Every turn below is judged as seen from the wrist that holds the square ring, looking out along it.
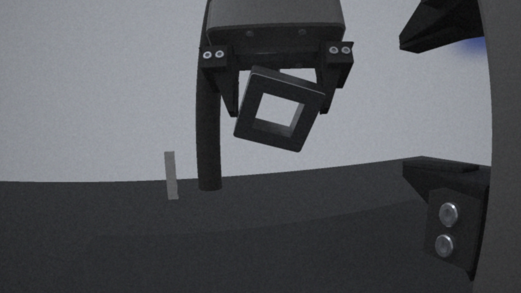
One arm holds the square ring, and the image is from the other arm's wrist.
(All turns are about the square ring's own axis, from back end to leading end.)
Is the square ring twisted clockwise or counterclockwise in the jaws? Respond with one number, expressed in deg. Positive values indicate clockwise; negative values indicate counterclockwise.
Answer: -19.8
